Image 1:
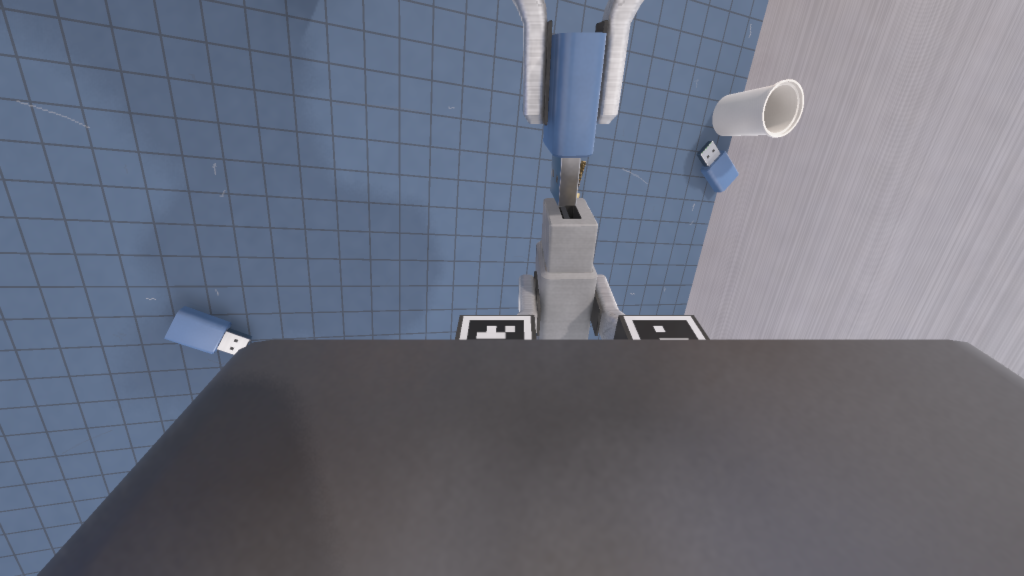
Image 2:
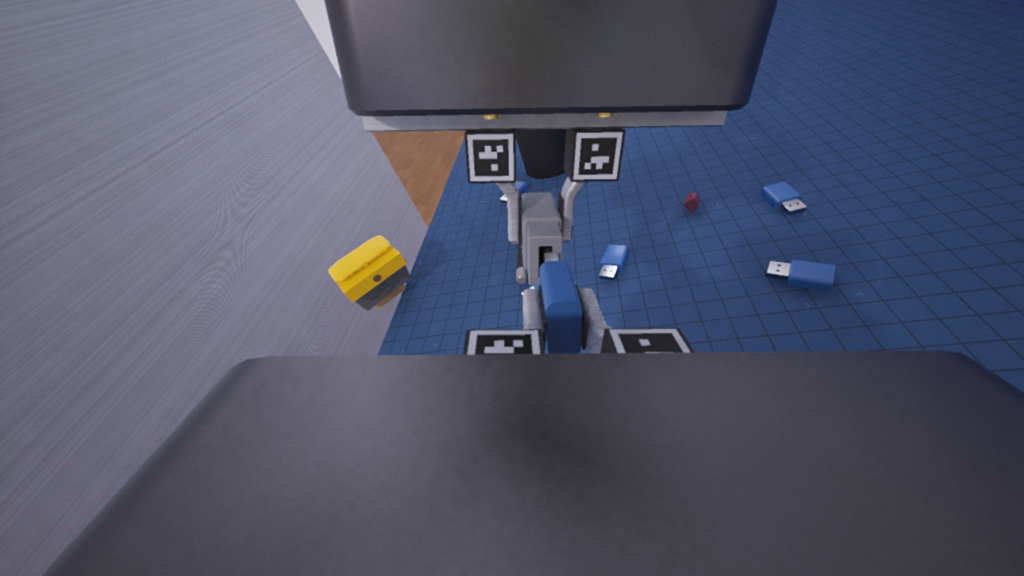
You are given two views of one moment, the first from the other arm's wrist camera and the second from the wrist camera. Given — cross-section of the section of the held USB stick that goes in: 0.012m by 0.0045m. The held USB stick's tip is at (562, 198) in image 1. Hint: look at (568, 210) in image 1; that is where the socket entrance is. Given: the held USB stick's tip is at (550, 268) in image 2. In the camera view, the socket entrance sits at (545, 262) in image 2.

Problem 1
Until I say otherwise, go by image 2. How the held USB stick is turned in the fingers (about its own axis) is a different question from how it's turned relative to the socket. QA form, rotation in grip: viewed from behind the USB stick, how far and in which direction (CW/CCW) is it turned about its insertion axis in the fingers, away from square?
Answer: 5° CCW
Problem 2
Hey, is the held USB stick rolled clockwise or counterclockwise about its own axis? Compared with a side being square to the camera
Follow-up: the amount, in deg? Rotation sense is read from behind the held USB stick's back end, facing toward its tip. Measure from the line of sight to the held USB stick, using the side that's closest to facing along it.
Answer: clockwise, 9°
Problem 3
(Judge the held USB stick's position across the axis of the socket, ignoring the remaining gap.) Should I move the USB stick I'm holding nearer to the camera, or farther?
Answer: I should move it nearer.
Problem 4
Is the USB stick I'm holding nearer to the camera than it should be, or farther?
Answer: It's farther than it should be.
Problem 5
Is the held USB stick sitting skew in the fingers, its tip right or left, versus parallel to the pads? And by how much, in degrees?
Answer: 0°
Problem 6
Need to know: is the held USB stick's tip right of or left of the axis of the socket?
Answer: right
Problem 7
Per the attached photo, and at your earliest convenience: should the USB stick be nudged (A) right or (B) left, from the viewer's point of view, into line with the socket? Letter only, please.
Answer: B
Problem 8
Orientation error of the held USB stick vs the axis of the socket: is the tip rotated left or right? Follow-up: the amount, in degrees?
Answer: 0°
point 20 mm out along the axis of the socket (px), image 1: (576, 125)
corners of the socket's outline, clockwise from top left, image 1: (556, 201), (574, 201), (582, 219), (562, 219)
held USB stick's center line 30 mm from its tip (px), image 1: (572, 59)
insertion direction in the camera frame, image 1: [0.00, 0.84, 0.54]
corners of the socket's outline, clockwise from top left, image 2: (538, 246), (552, 245), (551, 277), (538, 277)
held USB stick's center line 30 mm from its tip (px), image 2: (562, 321)
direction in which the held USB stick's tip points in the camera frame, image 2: [-0.01, -0.53, 0.85]
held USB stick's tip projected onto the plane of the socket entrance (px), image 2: (550, 264)
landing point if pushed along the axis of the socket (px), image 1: (561, 208)
